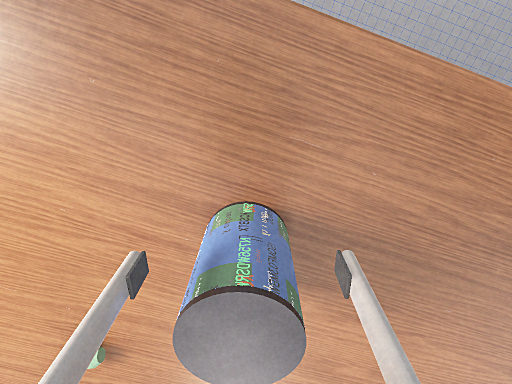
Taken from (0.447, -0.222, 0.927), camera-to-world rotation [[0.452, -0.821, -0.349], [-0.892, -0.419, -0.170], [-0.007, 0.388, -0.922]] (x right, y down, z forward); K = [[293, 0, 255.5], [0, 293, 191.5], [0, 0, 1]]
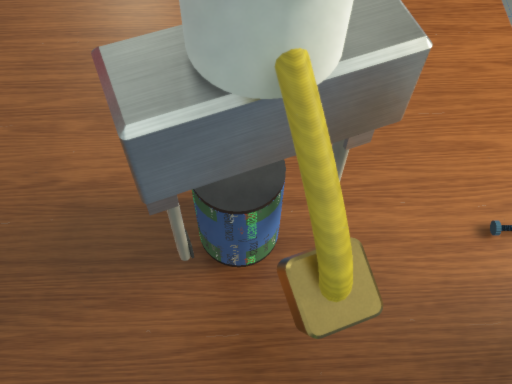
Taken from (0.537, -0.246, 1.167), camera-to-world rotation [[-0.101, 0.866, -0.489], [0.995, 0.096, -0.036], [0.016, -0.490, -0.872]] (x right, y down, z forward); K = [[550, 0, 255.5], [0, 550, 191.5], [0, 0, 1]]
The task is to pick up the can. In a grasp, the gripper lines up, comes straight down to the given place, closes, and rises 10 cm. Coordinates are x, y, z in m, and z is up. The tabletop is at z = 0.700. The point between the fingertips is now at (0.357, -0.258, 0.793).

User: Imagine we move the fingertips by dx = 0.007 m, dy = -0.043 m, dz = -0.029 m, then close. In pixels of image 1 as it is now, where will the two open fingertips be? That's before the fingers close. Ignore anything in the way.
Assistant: (229, 251) and (386, 251)

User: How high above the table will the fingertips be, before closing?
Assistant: 0.064 m

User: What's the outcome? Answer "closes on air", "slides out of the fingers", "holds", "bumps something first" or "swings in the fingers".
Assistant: bumps something first

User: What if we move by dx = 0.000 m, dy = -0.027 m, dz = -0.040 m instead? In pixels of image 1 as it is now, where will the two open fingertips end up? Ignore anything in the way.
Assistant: (205, 240) and (354, 240)

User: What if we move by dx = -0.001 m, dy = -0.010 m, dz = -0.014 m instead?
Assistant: (170, 254) and (342, 253)
